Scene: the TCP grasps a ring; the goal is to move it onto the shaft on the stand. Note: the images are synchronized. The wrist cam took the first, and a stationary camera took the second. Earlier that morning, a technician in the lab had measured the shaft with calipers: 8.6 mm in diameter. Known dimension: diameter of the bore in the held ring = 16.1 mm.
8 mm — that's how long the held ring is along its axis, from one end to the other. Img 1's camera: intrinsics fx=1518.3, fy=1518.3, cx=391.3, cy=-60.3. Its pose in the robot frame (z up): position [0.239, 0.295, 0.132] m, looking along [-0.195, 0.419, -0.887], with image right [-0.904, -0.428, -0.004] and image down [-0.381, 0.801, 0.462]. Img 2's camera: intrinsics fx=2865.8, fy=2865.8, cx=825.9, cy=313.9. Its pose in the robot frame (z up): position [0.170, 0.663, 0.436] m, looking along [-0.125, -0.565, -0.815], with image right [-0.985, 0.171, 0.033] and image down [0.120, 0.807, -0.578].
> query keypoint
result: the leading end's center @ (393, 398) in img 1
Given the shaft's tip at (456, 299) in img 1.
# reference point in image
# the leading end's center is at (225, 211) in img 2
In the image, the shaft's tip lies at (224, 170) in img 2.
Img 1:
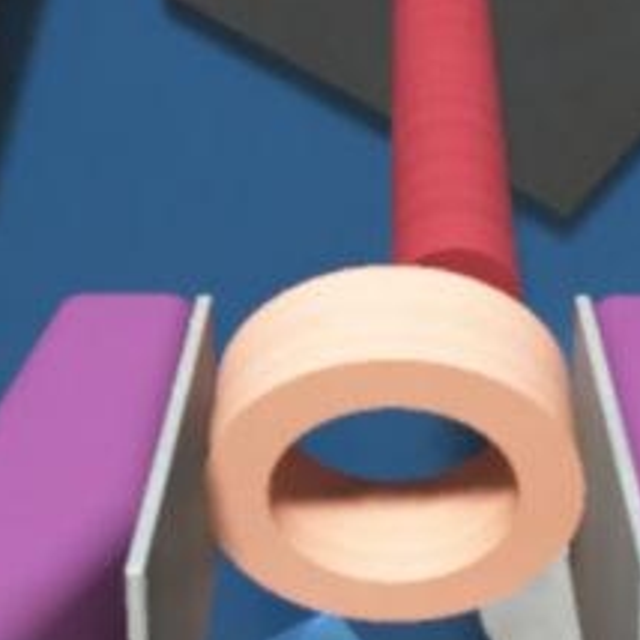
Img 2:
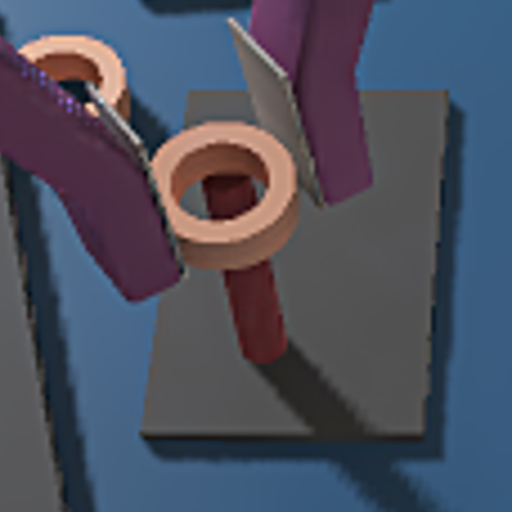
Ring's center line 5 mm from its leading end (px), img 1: (393, 456)
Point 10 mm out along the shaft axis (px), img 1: (461, 410)
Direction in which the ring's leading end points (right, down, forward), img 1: [0.00, -0.50, 0.87]
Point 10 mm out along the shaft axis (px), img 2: (216, 132)
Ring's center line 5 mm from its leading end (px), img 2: (222, 193)
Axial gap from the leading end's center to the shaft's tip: 0.0006 m
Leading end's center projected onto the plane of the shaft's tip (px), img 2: (226, 213)
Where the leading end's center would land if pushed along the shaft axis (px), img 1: (393, 392)

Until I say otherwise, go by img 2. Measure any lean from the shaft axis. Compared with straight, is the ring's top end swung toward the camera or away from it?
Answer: The top end is swung toward the camera.

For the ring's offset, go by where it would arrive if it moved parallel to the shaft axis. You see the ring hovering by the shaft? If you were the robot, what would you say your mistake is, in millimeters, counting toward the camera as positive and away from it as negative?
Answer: +9.1 mm

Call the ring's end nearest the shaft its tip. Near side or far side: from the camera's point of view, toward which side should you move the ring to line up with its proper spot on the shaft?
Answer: Far side

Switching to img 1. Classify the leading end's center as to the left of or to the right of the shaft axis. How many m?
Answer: 0.0044 m left

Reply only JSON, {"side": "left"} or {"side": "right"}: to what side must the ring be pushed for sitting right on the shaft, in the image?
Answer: {"side": "right"}
